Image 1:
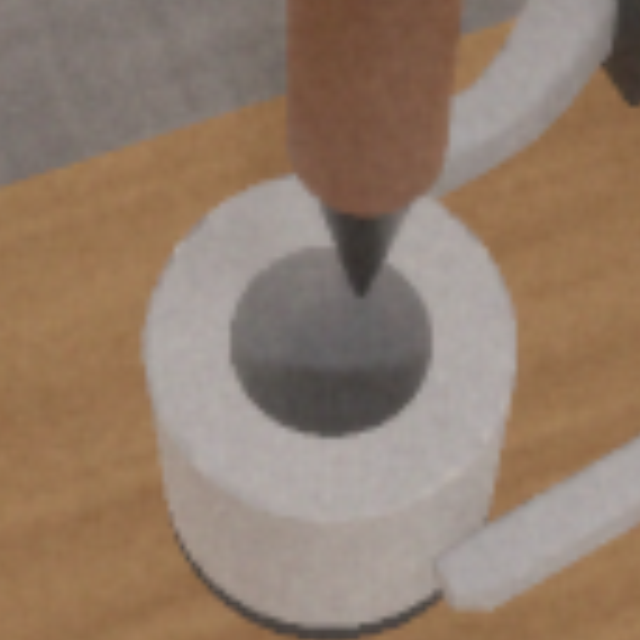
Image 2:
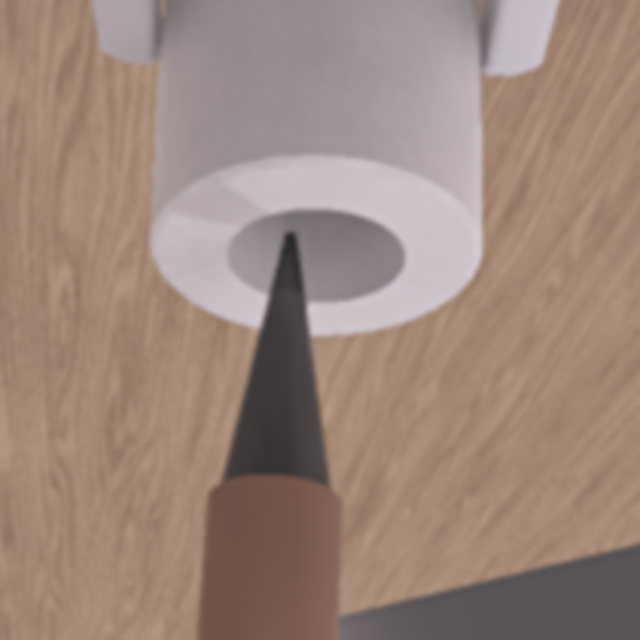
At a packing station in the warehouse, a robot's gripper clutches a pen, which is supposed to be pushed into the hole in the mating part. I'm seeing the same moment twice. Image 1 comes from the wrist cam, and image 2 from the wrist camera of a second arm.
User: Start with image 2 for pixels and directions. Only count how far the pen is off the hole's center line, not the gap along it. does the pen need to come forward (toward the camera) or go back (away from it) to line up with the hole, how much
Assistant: back, 2.9 mm
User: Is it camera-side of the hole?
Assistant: Yes.
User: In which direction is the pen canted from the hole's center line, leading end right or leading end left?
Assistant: right
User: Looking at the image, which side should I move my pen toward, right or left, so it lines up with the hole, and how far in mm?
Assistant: Right, 1.6 mm
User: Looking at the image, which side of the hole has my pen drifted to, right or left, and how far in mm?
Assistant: Left, 1.6 mm
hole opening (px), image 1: [330, 340]
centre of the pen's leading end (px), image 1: [360, 291]
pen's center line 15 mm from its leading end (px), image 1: [366, 169]
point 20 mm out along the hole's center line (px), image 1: [332, 192]
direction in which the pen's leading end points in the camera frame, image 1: [-0.03, 0.28, 0.96]
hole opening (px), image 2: [316, 258]
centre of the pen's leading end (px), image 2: [290, 235]
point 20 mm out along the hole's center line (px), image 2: [309, 554]
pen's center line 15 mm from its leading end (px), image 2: [277, 457]
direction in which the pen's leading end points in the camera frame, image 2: [0.05, -0.96, 0.28]
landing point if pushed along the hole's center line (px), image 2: [290, 233]
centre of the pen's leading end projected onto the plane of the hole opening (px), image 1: [360, 292]
